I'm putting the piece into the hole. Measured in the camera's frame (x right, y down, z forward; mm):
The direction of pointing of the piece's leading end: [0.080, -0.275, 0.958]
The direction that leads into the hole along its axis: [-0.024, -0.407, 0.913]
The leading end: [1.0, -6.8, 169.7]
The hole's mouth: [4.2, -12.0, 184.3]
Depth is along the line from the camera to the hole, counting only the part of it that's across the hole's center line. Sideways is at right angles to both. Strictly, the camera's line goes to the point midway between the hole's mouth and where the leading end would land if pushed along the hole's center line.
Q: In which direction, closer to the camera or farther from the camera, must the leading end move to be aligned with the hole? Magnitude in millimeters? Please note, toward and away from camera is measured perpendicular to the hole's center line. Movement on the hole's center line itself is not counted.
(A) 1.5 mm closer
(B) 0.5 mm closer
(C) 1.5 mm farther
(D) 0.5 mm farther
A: C
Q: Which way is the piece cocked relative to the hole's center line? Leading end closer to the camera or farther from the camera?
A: Farther
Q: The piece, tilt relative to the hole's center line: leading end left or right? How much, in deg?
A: Right, 5.1 degrees
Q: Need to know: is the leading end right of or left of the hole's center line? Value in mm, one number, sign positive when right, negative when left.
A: -3.3
